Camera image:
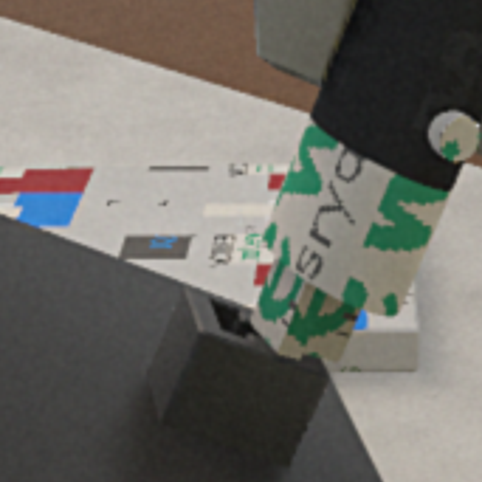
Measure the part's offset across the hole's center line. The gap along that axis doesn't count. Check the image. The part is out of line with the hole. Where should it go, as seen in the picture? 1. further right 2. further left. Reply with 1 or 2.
2
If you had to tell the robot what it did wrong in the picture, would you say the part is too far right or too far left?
I'd say it's too far right.
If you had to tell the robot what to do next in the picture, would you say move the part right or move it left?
I'd say move it left.
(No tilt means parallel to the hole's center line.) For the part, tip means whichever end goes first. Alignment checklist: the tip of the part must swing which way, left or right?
left
